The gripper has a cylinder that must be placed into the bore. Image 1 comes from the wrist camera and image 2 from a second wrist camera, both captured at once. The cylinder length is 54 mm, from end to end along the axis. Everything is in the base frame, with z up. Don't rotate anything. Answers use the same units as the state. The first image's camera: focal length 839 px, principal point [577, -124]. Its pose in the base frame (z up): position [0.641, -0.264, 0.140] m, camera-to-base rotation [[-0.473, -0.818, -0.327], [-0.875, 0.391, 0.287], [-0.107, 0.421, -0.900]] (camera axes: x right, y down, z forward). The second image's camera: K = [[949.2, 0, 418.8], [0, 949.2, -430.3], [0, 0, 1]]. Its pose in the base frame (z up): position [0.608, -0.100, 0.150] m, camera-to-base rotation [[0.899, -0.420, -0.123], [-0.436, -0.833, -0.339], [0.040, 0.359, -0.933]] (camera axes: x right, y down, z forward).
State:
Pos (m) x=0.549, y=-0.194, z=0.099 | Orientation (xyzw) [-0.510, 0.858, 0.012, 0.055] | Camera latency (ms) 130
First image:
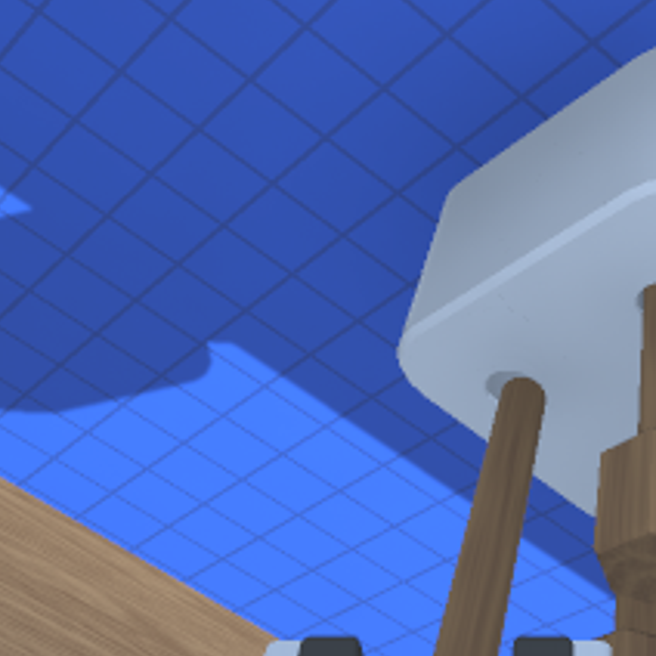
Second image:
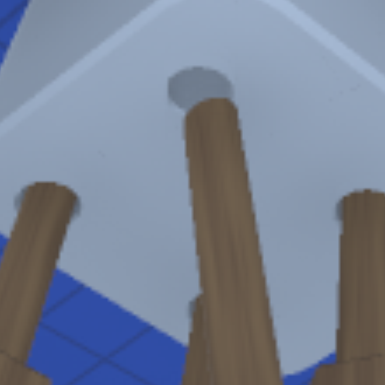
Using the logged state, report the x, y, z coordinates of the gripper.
x=0.549, y=-0.194, z=0.099

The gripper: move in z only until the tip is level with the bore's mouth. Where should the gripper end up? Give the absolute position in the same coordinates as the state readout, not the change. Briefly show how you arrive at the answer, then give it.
Now at x=0.549, y=-0.194, z=0.099
Move by x=0.000, y=0.000, z=-0.002
x: 0.549 + 0.000 = 0.549
y: -0.194 + 0.000 = -0.194
z: 0.099 - 0.002 = 0.097
Answer: x=0.549, y=-0.194, z=0.097

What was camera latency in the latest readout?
130 ms
